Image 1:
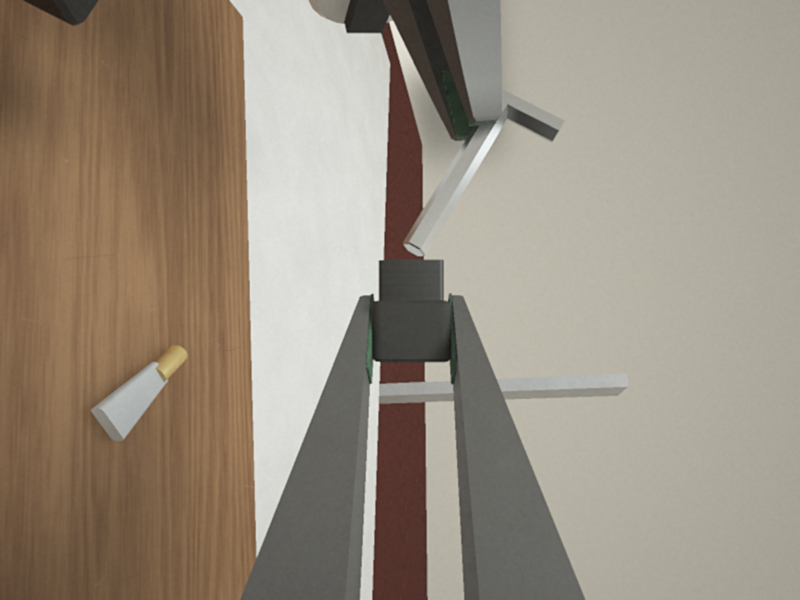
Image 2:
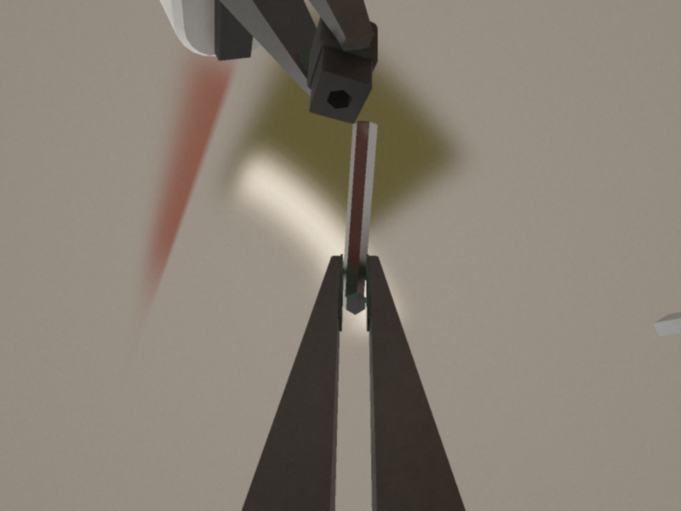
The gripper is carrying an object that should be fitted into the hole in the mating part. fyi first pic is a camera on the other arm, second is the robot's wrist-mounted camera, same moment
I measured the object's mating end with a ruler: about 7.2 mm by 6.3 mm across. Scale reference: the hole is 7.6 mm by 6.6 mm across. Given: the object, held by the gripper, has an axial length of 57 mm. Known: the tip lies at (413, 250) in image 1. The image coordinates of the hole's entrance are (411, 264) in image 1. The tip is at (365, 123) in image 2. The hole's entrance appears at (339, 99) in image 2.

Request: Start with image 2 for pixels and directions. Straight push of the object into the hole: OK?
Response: Not yet. Swing the object's rear end 31° towards the camera, pivoting on its tip. Move the object 7.7 mm left and 3.3 mm towards the camera. Then push it straight in.
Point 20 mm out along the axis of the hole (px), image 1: (410, 187)
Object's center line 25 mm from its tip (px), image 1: (457, 178)
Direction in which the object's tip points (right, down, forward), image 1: [-0.50, 0.85, -0.18]
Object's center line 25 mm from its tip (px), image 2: (358, 210)
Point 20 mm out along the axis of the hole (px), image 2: (336, 157)
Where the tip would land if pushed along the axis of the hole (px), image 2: (365, 109)
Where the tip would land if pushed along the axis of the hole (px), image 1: (413, 269)

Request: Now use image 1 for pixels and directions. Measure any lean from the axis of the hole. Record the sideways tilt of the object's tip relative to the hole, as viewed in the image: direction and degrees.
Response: Left, 30°

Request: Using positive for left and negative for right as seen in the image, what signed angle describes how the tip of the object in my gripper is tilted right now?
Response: 30°
